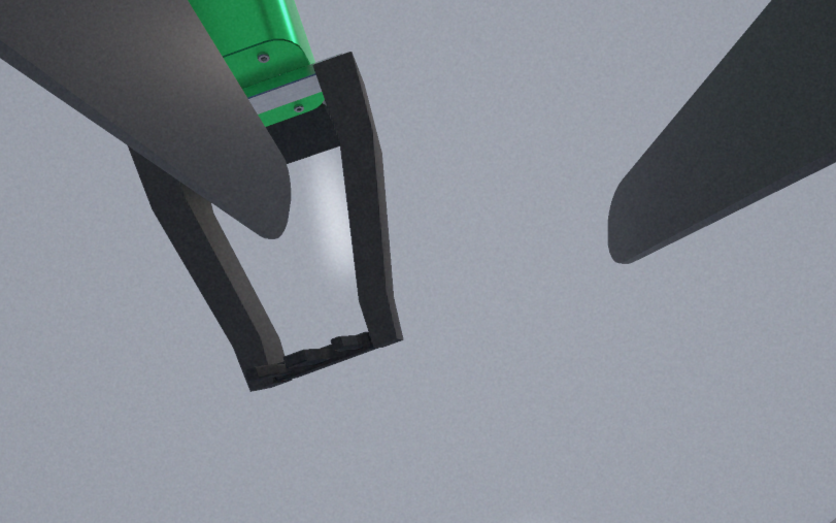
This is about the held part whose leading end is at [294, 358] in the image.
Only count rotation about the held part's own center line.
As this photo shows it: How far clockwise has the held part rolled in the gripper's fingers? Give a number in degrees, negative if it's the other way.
-0.2
